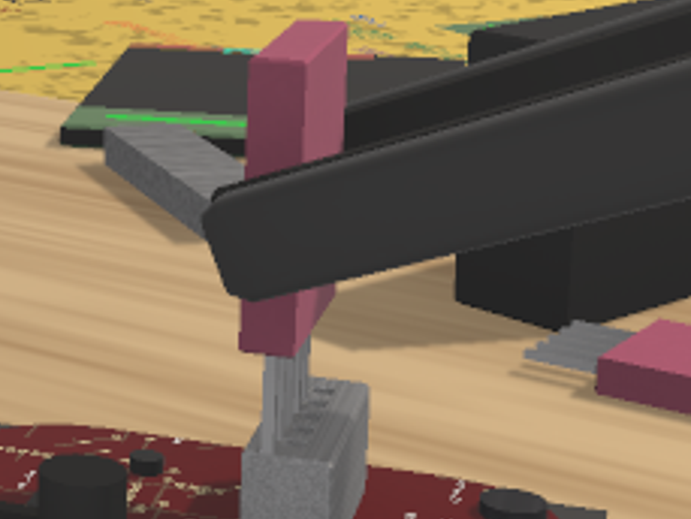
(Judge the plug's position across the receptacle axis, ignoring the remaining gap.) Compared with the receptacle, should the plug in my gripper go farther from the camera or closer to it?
It should go farther from the camera.
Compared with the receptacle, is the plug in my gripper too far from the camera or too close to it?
It's too close to the camera.
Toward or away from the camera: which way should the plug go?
Away from the camera
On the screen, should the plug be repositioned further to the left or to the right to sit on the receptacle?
It should be repositioned further to the right.
